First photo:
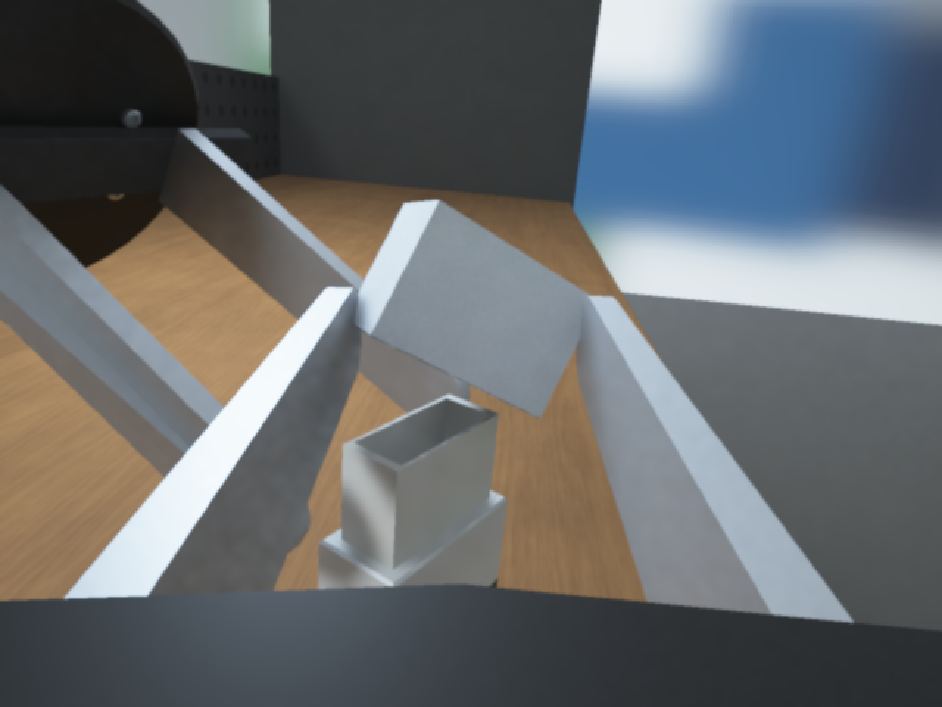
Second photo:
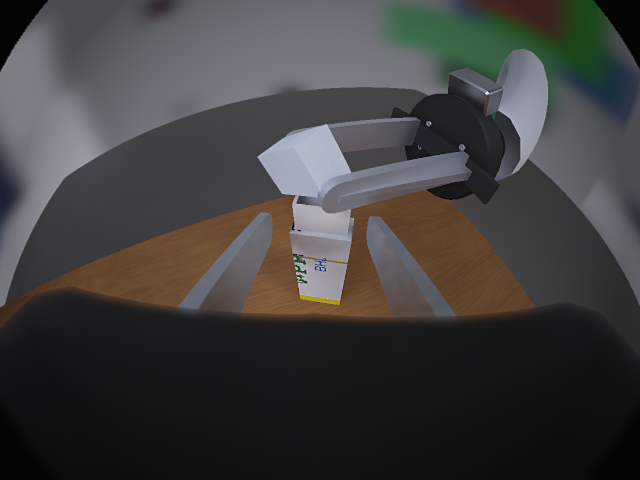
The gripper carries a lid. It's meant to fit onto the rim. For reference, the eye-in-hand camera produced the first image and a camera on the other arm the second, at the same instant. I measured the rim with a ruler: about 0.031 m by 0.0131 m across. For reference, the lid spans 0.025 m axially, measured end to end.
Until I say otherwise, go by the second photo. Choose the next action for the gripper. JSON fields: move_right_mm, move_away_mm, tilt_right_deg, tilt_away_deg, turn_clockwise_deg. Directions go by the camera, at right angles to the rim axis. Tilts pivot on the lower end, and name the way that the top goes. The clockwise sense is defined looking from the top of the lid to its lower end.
{"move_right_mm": 4.9, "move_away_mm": 0.2, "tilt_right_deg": 27, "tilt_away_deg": -13, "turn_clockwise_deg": -34}

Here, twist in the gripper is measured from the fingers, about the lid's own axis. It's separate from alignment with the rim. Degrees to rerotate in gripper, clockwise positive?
+26°

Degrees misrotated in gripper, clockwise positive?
-26°
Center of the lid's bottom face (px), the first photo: (441, 369)
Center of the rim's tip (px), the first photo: (426, 428)
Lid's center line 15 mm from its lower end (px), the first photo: (476, 300)
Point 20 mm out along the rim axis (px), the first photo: (433, 329)
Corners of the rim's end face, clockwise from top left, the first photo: (342, 444), (448, 394), (499, 413), (397, 471)
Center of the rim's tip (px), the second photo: (323, 199)
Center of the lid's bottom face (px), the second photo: (313, 184)
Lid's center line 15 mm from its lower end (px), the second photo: (299, 159)
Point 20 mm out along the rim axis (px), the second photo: (323, 168)
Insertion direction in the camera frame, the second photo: [-0.01, 0.64, 0.77]
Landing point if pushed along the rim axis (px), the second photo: (314, 199)
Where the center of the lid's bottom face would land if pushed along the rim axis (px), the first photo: (437, 418)
